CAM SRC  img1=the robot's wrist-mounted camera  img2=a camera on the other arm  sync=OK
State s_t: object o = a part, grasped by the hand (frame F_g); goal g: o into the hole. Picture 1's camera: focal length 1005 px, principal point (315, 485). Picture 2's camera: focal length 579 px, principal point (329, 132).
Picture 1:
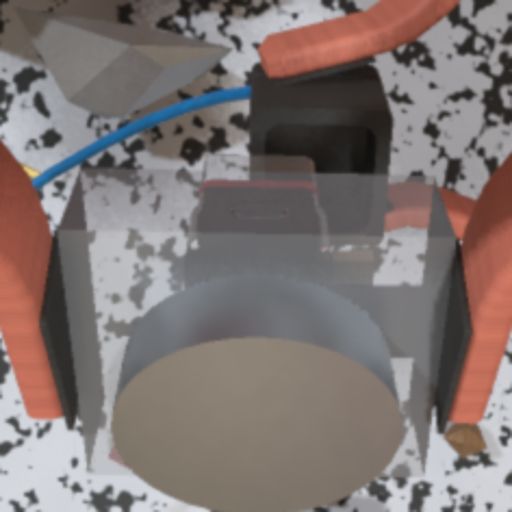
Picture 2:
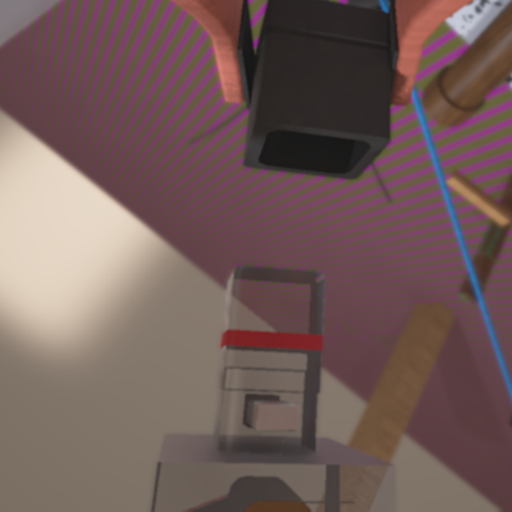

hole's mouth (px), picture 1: (319, 179)
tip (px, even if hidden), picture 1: (258, 206)
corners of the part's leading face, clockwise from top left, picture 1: (205, 154), (312, 157), (308, 255), (208, 253)
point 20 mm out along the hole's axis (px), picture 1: (325, 236)
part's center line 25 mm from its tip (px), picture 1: (258, 295)
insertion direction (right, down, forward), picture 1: [-0.04, -0.62, 0.79]
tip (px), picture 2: (274, 275)
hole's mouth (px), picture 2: (312, 154)
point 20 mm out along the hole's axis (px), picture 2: (304, 278)
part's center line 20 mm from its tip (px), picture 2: (264, 411)
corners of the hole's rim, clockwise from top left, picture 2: (269, 128), (375, 142), (347, 175), (256, 164)
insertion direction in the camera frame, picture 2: [0.04, -0.92, 0.40]
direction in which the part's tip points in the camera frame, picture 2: [0.04, -0.92, 0.40]
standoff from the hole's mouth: 0.018 m
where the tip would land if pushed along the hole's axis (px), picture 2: (283, 169)
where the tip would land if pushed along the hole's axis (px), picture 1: (259, 156)

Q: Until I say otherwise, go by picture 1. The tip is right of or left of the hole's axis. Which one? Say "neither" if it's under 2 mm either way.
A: left

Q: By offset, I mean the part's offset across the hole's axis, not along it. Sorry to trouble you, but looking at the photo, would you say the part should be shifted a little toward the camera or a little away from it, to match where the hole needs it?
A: away

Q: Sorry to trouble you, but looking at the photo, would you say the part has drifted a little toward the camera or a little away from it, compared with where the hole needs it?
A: toward

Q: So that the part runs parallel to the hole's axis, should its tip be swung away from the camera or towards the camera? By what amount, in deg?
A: 0°
